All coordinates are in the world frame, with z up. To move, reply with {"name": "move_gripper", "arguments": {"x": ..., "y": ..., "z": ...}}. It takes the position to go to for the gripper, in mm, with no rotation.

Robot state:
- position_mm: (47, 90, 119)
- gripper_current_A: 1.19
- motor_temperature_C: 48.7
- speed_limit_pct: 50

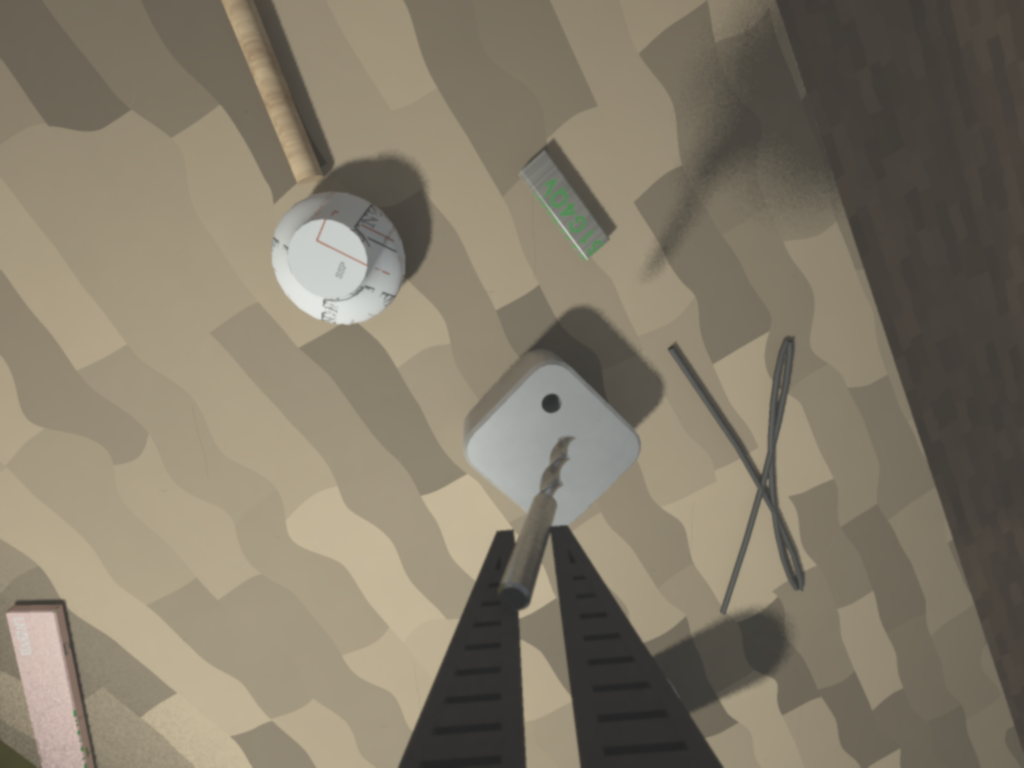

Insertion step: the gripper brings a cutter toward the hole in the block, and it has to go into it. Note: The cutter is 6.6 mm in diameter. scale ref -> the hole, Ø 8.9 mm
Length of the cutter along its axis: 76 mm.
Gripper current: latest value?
1.19 A
